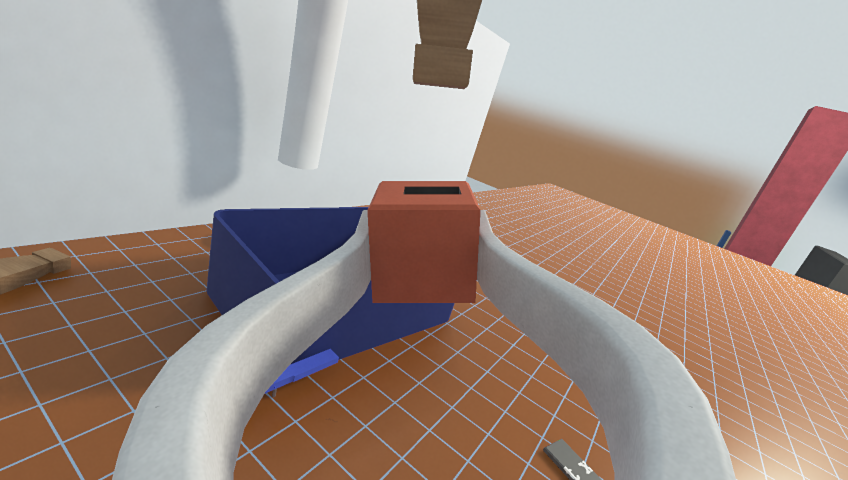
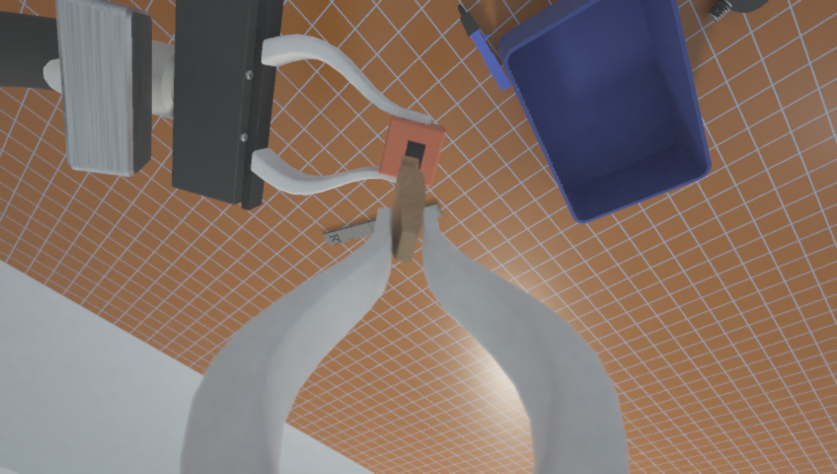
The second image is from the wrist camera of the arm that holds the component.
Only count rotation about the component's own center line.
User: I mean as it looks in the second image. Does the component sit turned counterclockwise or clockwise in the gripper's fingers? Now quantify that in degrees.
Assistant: 13° clockwise
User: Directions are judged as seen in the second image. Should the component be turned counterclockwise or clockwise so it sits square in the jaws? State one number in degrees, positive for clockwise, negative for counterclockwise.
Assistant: -13
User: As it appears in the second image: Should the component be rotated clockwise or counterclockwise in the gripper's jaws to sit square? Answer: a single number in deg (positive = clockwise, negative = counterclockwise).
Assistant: -13
